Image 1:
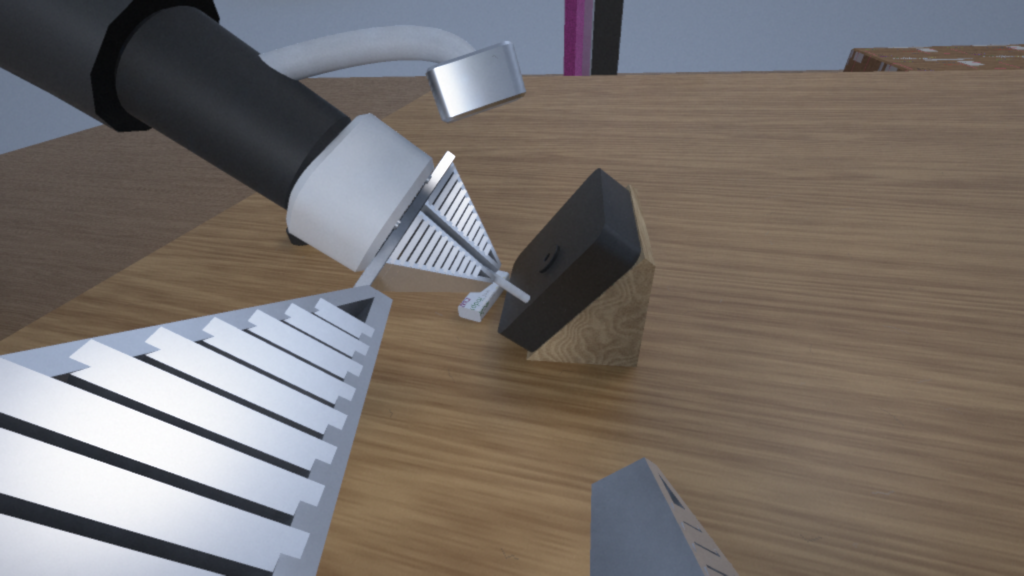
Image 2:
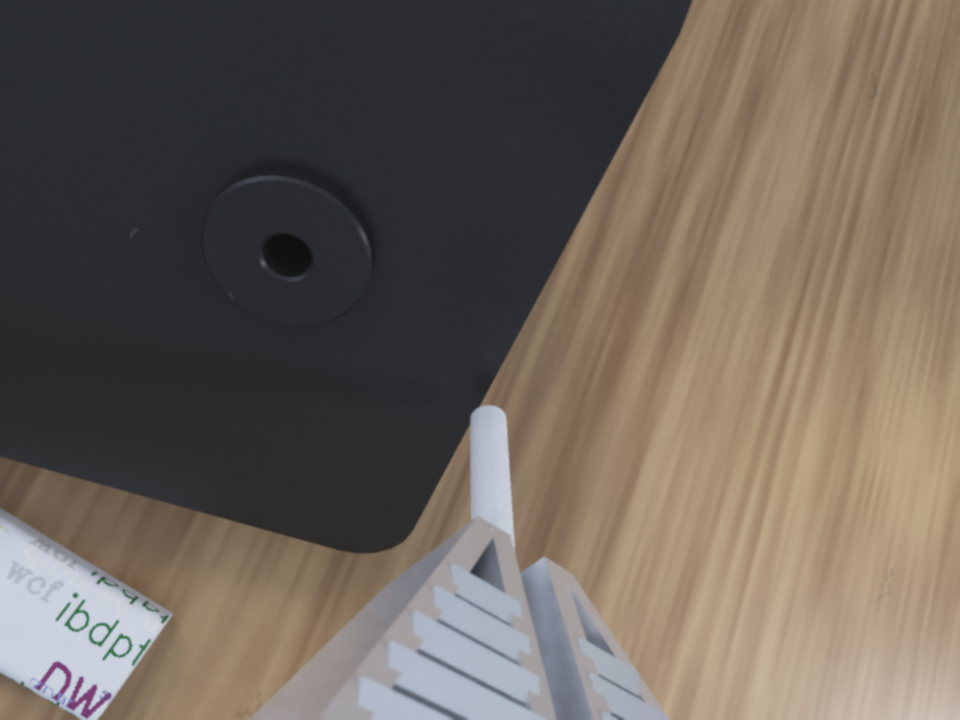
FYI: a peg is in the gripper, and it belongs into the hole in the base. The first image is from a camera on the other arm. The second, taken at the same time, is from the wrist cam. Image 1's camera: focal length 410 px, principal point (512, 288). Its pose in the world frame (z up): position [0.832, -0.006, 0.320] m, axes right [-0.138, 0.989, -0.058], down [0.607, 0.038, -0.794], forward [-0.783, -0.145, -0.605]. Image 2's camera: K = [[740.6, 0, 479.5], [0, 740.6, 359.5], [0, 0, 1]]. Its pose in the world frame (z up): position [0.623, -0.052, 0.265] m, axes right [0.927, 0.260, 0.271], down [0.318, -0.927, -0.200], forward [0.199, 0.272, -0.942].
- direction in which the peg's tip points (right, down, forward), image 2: [-0.01, -0.58, 0.81]

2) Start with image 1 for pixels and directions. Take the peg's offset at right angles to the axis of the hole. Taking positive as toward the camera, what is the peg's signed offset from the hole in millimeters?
+19.6 mm

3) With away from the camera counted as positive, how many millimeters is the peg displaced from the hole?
-19.6 mm
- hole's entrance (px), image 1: (546, 257)

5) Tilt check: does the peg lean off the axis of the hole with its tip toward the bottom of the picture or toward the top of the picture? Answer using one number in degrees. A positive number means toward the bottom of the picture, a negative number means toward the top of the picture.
1

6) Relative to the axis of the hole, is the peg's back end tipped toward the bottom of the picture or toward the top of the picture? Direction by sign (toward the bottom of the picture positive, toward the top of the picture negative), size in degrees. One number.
-1
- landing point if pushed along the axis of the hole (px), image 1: (529, 300)
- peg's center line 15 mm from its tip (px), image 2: (491, 497)
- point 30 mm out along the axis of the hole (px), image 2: (202, 427)
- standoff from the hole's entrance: 1.1 mm
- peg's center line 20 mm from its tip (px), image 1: (500, 281)
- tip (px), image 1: (528, 299)
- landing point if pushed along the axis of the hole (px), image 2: (488, 411)
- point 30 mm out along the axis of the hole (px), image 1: (508, 231)
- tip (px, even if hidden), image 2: (488, 417)
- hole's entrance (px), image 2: (286, 257)

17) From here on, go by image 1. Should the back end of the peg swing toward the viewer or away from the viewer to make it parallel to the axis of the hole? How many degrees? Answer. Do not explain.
away, 3 degrees

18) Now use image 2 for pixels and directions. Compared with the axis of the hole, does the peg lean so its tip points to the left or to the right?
left

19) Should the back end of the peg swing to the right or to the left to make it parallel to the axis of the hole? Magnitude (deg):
left, 2 degrees
